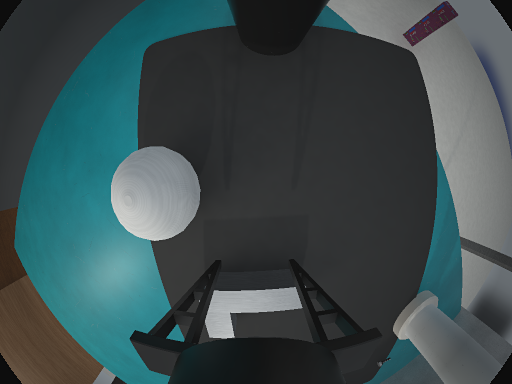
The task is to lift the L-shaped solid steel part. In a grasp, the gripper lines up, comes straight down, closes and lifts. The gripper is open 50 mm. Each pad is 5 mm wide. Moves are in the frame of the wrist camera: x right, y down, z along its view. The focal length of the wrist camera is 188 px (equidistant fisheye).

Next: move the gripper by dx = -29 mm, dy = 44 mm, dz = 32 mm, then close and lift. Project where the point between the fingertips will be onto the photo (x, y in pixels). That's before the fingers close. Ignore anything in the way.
(225, 291)

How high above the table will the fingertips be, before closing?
3 mm

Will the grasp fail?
Yes
